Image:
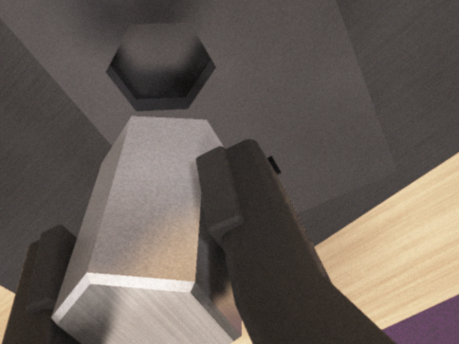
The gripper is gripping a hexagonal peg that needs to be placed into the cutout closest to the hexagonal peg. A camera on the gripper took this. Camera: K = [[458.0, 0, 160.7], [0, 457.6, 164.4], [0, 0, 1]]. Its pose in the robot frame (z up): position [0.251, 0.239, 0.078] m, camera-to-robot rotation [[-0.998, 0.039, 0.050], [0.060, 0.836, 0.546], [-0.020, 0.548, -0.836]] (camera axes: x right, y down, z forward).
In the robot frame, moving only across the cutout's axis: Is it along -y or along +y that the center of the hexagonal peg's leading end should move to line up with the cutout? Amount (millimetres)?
-y, 1.4 mm

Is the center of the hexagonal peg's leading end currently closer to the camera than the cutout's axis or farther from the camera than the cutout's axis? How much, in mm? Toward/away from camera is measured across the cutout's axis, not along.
Farther, 1.4 mm

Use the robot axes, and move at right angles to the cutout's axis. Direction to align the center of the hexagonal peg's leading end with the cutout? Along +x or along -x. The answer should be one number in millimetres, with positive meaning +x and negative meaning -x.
-0.1

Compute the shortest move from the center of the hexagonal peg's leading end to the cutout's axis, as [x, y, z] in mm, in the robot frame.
[-0.1, -1.4, 0.2]

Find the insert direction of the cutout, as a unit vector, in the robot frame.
[0.06, -0.12, -0.99]

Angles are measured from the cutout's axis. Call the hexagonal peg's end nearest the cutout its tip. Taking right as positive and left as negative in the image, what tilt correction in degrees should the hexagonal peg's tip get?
-10°
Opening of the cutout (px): (161, 69)
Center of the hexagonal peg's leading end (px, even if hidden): (169, 163)
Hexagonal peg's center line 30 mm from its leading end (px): (151, 284)
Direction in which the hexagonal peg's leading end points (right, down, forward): [0.12, -0.65, 0.75]
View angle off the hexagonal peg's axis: 41 degrees

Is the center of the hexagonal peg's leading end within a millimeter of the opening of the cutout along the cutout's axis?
No
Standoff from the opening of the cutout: 38.9 mm
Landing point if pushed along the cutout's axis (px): (161, 74)
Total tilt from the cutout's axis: 10 degrees
